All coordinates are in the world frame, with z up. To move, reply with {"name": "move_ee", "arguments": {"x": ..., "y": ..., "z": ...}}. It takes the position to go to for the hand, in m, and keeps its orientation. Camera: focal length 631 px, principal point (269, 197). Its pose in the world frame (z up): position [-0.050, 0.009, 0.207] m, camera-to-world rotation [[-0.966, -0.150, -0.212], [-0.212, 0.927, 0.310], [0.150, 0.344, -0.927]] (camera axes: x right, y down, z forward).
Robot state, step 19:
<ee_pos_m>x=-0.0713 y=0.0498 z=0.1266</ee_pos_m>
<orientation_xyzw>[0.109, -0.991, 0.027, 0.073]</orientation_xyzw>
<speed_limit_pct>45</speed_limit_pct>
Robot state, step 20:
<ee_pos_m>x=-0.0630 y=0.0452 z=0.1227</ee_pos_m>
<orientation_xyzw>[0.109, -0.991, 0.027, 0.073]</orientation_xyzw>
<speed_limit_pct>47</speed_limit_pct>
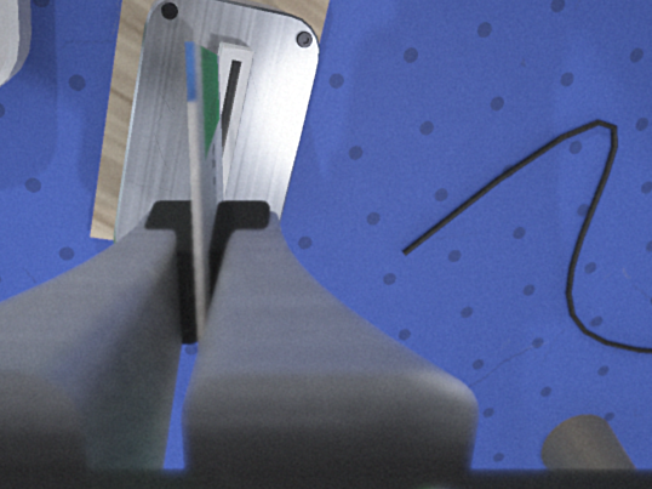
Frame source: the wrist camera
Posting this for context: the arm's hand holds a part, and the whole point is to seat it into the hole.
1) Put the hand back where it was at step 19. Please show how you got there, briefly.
Now at x=-0.0630 y=0.0452 z=0.1227
Move by x=-0.0083 y=0.0046 z=0.0039
x: -0.0630 - 0.0083 = -0.0713
y: 0.0452 + 0.0046 = 0.0498
z: 0.1227 + 0.0039 = 0.1266
Final answer: {"name": "move_ee", "arguments": {"x": -0.0713, "y": 0.0498, "z": 0.1266}}
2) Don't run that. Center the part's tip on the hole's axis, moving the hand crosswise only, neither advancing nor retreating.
{"name": "move_ee", "arguments": {"x": -0.0631, "y": 0.0479, "z": 0.1227}}
